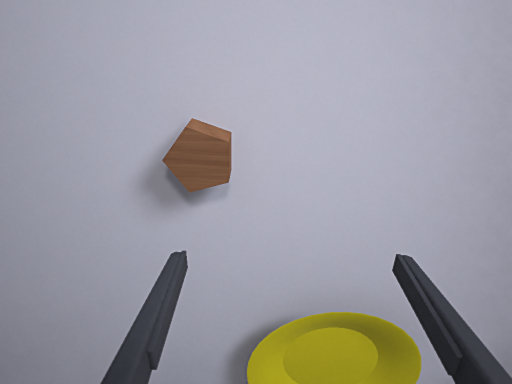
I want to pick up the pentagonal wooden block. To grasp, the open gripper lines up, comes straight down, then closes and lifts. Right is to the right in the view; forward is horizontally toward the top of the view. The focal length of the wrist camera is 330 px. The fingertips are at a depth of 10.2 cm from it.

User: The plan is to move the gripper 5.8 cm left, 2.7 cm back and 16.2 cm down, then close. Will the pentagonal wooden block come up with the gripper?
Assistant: Yes

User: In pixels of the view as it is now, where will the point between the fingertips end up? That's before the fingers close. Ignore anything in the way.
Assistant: (198, 156)
